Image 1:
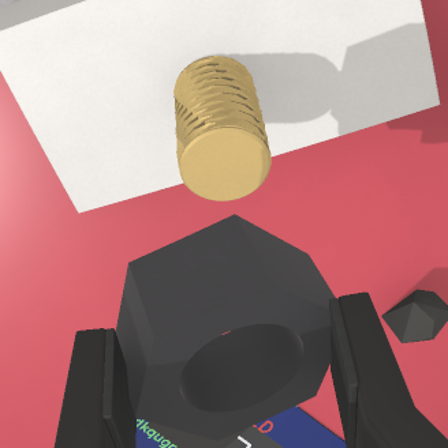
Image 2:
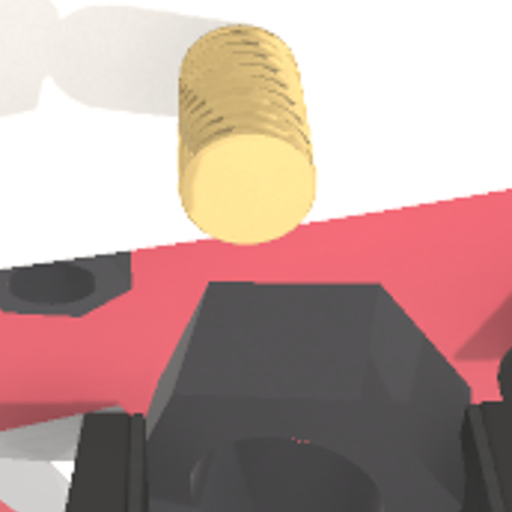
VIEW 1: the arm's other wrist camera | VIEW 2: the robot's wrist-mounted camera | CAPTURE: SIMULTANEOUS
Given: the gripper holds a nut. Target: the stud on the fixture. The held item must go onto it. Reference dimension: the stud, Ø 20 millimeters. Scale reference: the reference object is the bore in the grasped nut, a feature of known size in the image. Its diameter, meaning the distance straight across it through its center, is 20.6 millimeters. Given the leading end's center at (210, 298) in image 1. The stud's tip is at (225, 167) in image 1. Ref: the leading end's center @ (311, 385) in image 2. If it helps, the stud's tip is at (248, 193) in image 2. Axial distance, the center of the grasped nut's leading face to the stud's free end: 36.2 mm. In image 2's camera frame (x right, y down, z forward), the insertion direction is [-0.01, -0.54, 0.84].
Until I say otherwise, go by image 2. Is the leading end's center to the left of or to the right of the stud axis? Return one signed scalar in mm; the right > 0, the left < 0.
5.5
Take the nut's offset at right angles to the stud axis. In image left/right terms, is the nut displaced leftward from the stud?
No
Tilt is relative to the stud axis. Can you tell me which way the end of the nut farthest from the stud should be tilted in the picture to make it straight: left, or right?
Right
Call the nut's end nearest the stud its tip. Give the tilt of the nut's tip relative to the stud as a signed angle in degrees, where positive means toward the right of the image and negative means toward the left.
+14°
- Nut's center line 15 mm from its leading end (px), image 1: (238, 361)
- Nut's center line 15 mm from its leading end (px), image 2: (289, 486)
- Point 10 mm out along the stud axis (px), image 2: (252, 239)
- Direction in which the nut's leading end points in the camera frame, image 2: [0.23, -0.54, 0.81]
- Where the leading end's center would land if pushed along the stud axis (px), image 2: (288, 193)
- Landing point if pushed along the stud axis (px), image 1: (199, 171)
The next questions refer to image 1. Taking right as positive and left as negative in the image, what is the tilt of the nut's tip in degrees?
-14°
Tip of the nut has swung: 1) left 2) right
1
